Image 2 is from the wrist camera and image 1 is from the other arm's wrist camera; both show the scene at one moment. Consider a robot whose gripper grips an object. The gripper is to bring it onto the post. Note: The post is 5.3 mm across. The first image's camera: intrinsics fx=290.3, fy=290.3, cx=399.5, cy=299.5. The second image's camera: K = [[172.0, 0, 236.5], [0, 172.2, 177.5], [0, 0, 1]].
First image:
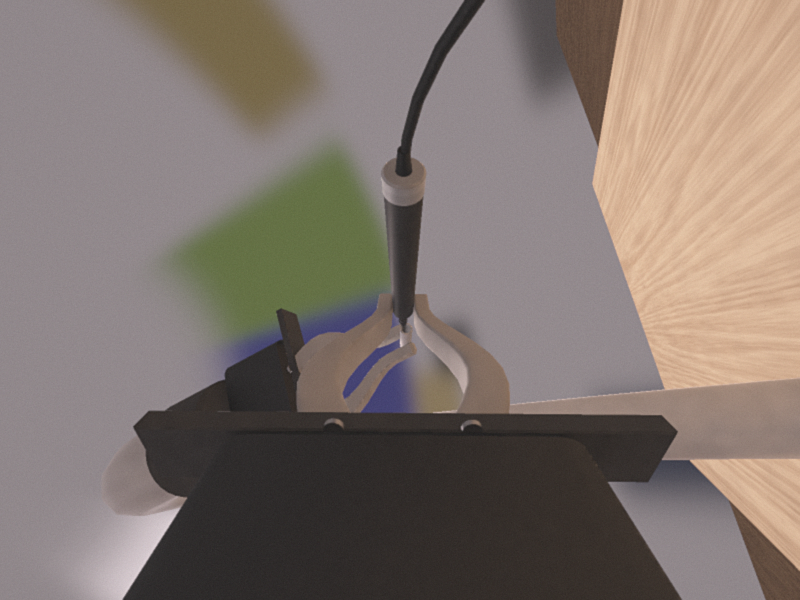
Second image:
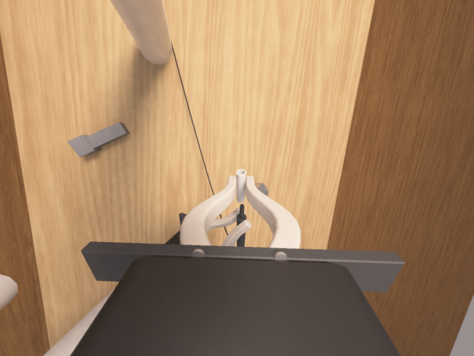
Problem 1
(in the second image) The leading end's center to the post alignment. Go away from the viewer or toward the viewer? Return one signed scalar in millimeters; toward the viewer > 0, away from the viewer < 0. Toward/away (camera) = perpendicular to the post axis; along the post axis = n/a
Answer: 1.5

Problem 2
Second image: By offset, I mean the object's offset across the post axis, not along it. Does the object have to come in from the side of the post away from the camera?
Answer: Yes
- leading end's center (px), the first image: [406, 328]
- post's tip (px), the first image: [403, 323]
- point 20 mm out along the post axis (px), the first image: [403, 333]
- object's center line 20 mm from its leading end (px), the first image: [405, 338]
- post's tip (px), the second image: [242, 205]
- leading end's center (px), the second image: [240, 199]
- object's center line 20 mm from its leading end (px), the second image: [241, 185]
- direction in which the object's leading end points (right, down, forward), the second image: [0.00, 0.72, 0.70]
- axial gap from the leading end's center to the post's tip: 7.7 mm
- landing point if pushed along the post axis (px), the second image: [240, 204]
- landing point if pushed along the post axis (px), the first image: [406, 324]
